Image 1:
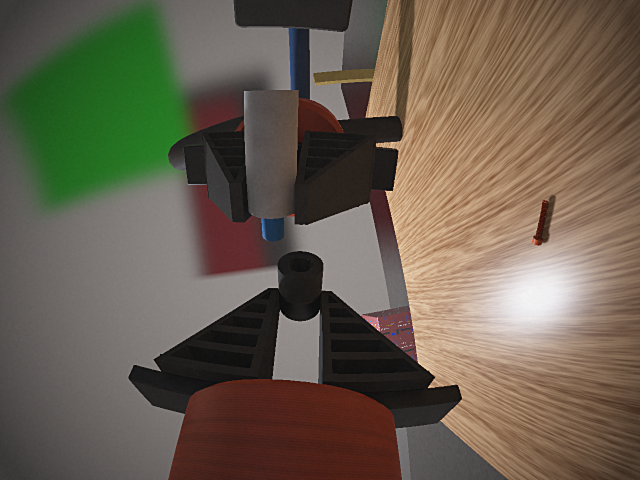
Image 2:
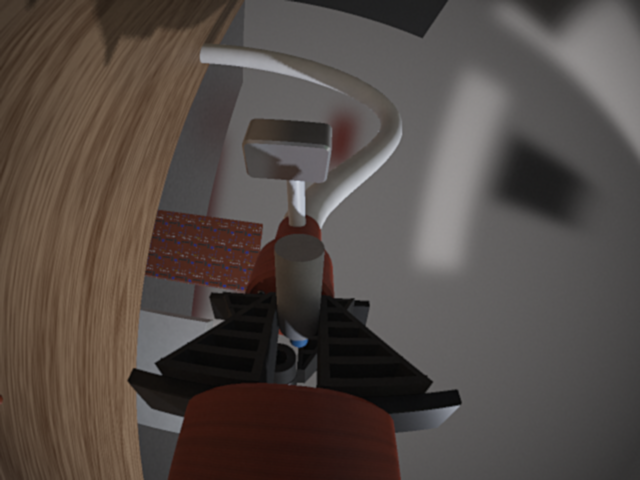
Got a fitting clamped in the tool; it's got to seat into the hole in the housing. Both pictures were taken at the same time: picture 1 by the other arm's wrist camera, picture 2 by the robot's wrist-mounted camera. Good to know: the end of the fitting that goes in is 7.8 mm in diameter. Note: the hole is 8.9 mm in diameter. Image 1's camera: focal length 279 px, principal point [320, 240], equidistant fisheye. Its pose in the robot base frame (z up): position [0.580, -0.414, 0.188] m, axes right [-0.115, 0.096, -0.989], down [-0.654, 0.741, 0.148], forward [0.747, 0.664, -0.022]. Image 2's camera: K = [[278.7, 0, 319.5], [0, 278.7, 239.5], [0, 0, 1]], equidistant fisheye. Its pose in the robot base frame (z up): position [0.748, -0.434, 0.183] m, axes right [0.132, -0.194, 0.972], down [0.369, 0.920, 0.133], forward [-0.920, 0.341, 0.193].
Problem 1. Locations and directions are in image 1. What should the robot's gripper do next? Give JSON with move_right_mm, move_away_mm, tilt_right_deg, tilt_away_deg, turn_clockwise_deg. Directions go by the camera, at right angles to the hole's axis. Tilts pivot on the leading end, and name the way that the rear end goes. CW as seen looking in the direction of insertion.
{"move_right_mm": 9.8, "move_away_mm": -0.4, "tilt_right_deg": 0, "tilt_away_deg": -3, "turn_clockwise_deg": 0}
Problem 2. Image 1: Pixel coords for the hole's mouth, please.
[300, 264]
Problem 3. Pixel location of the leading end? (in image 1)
[273, 236]
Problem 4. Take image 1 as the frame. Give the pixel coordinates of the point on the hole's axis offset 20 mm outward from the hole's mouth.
[301, 217]
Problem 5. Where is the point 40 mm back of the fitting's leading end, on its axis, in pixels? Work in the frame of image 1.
[271, 120]
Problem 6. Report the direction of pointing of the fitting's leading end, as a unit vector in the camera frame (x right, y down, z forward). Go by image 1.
[-0.04, 0.86, 0.50]
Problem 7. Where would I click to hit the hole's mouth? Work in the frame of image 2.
[277, 357]
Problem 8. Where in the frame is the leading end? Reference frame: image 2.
[298, 340]
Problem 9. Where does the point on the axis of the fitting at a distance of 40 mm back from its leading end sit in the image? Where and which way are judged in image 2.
[299, 269]
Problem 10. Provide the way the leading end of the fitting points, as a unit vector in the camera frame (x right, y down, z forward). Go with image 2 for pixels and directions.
[-0.06, 0.84, 0.53]
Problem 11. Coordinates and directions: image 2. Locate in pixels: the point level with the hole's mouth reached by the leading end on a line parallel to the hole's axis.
[298, 357]
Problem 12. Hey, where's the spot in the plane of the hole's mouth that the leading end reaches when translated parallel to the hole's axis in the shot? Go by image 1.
[274, 264]
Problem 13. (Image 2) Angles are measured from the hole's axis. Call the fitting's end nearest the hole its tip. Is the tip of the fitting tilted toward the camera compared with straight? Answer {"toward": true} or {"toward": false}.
{"toward": false}
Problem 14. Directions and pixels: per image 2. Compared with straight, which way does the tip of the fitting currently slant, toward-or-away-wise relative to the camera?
Away from the camera
